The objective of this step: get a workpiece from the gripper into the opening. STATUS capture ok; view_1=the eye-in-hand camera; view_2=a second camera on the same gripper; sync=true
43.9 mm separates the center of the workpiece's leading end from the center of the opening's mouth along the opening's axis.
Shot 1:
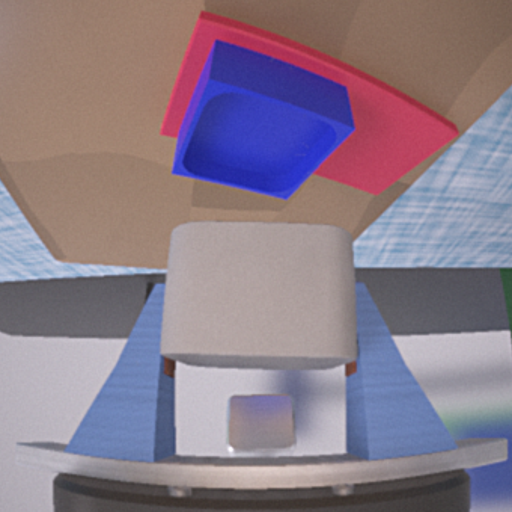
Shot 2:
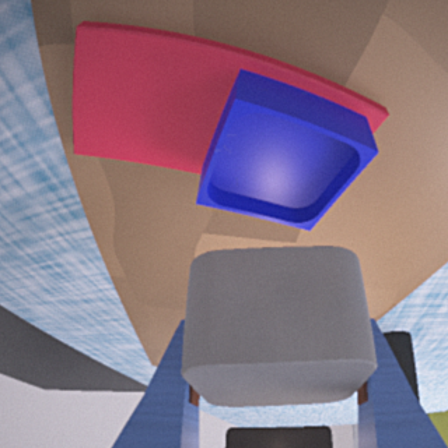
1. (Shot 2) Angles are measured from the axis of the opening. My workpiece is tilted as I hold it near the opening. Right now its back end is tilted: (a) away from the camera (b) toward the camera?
b
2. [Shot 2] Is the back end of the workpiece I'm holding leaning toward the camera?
Yes.
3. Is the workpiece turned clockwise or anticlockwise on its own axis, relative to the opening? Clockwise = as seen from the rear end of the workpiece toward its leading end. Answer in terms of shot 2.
Anticlockwise
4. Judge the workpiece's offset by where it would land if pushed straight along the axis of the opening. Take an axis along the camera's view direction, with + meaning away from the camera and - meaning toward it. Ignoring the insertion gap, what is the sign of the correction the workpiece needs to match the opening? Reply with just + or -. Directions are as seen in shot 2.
-
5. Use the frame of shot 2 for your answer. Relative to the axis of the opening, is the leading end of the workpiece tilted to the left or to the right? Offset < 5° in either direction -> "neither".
neither
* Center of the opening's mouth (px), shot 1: (255, 150)
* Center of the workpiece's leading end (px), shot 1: (261, 256)
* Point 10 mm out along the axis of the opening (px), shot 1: (255, 172)
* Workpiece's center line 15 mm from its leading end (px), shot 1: (260, 309)
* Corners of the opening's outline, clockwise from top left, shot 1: (213, 85), (347, 130), (284, 196), (177, 172)
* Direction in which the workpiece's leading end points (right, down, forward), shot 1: [0.02, -0.97, 0.25]
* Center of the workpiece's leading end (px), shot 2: (275, 292)
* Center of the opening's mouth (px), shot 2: (280, 176)
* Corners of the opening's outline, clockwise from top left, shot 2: (239, 105), (371, 153), (308, 227), (201, 201)
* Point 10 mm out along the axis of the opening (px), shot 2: (281, 195)
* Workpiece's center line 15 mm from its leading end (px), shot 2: (277, 338)
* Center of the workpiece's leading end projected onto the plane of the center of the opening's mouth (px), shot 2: (273, 187)
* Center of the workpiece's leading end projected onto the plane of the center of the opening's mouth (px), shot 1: (262, 139)
